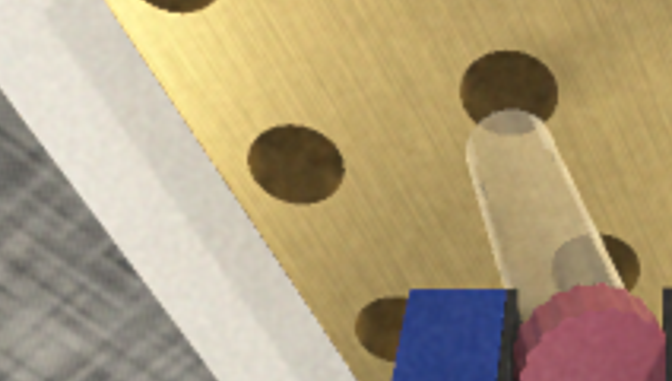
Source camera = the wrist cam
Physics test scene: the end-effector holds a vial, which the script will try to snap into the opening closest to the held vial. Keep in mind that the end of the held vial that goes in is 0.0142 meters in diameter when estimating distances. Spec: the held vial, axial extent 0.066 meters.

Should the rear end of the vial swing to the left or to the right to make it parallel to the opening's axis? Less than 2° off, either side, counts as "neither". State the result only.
Left

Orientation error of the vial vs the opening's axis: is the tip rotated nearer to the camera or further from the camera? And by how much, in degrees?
11° further

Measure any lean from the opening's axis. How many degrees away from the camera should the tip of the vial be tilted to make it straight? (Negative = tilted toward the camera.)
-11°

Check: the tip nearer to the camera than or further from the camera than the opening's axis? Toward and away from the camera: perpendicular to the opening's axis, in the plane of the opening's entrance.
Further

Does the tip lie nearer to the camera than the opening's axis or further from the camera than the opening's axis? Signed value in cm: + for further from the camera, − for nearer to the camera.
0.40

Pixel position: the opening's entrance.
(509, 93)

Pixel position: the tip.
(508, 147)

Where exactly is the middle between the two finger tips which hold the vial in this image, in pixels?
(591, 329)

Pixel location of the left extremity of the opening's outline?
(459, 86)

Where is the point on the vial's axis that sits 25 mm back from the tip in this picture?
(534, 215)

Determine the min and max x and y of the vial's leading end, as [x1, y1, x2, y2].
[469, 111, 546, 183]

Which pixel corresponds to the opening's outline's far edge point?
(503, 135)

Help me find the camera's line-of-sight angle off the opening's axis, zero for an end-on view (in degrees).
30

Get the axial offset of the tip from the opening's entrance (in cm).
1.06

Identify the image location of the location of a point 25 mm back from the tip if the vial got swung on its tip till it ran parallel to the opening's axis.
(494, 241)

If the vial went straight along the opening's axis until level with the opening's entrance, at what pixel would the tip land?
(513, 114)

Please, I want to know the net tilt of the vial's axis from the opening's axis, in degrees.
16
